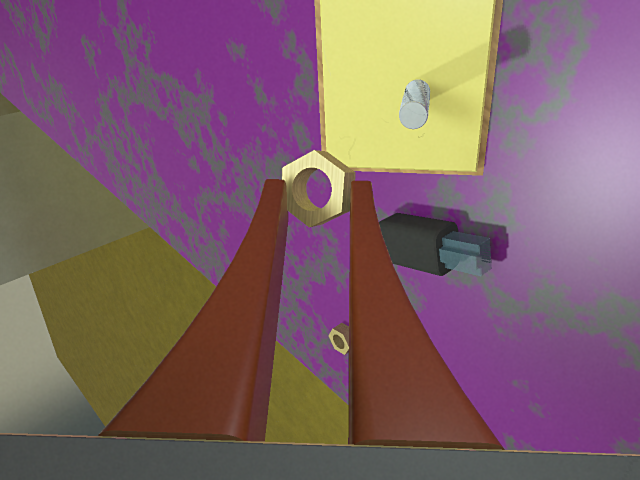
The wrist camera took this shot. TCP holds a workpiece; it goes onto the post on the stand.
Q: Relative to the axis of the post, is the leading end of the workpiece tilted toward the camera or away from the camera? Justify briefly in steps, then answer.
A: Leading end at (324, 188)
10 mm back along its center line: (304, 189)
If it were straight, that would be at (314, 210)
The difference has a component of 14.6 px toward the camera
At about 4.72 px/mm, that's 14.6 / 4.72 = 3.1 mm
Its rear end leans asin(3.1 / 10) = 18° that way, so its leading end points away from the camera
So: Away
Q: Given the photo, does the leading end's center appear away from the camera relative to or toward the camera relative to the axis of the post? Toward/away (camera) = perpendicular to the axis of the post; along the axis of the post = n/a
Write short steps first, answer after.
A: Leading end at (324, 188), post at (413, 115)
Gap along the axis ≈ 46.7 mm
Pushed straight on, it lands at (357, 117)
Its miss has a component of 18.2 px away from the camera
Scale that way ≈ 3.6 px/mm
Offset = 18.2 / 3.6 = 5.1 mm
So: Away
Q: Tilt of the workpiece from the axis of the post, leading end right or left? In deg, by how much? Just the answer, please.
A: Right, 17 degrees
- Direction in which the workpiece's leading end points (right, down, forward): [0.38, -0.12, 0.92]
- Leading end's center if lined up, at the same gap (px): (400, 188)
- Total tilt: 25 degrees
